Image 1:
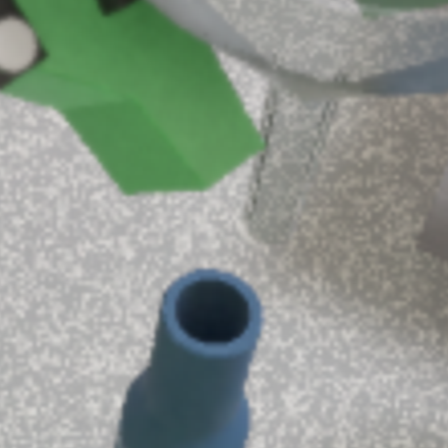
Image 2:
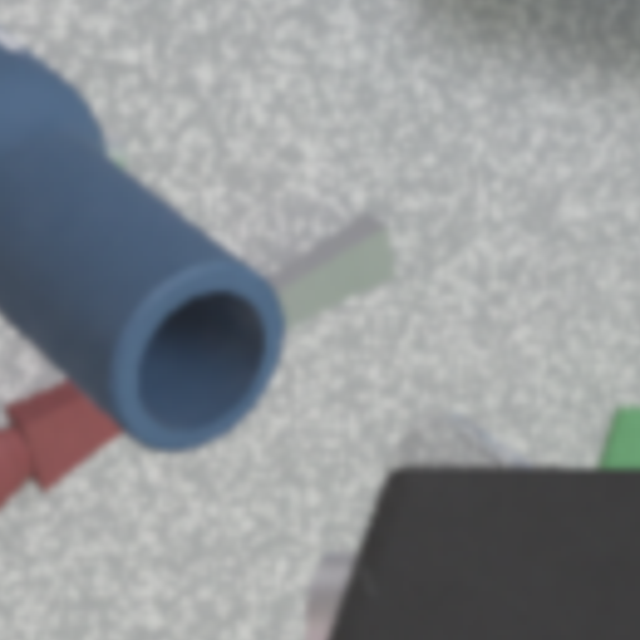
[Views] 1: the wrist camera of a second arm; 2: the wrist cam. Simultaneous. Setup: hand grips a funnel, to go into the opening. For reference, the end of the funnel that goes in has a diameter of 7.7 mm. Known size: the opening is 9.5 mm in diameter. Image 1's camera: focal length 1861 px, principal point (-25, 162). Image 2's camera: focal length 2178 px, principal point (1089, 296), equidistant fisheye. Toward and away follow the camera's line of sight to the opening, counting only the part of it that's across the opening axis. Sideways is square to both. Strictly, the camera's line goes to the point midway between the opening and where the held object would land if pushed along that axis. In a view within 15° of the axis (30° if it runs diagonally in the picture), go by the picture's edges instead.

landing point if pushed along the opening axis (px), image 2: (223, 301)
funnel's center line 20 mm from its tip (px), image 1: (296, 121)
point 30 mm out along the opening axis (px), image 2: (508, 609)
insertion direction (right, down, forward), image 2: [-0.78, -0.41, 0.47]

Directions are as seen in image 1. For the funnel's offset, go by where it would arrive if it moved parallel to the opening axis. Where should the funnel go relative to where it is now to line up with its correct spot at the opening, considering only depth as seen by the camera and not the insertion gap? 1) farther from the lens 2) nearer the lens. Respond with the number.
2
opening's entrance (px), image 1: (212, 311)
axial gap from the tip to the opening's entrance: 20.9 mm
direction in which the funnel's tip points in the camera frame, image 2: [-0.78, -0.42, 0.46]
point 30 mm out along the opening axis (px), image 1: (246, 176)
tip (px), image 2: (428, 461)
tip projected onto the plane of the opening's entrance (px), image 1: (244, 311)
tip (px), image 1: (269, 220)
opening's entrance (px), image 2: (202, 361)

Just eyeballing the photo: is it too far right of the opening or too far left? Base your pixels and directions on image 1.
It's too far right.

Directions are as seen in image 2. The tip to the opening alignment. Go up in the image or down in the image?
down

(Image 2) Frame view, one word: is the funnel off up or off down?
up
